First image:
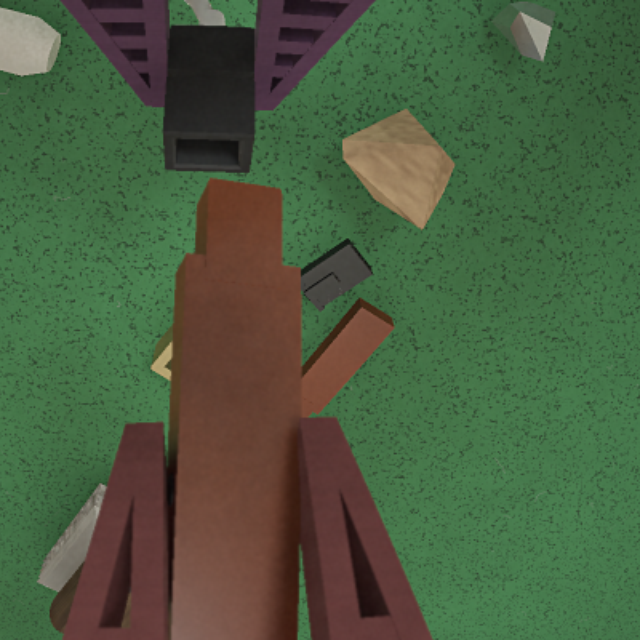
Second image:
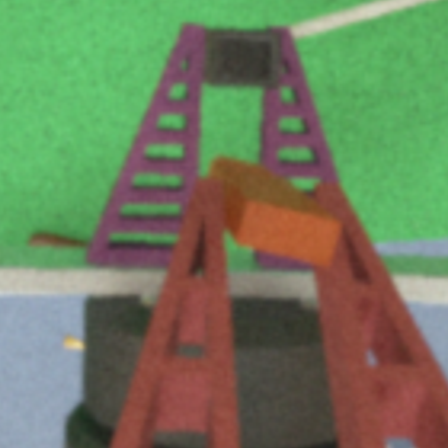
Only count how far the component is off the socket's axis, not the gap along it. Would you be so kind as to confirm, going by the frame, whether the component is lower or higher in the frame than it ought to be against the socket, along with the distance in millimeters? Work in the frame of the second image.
Lower, 21.0 mm

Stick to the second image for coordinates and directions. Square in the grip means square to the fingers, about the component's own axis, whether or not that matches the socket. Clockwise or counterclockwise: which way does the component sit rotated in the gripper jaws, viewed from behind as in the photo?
Clockwise

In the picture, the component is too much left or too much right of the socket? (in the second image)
Too much left

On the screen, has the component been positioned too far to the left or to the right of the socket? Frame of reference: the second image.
It has been positioned too far to the left.

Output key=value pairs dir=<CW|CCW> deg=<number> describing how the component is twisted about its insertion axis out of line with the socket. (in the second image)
dir=CW deg=12

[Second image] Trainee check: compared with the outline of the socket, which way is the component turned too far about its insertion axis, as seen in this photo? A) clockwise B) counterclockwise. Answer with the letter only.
A

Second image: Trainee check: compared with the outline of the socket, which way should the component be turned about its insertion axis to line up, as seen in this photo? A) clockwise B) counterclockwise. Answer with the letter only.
B
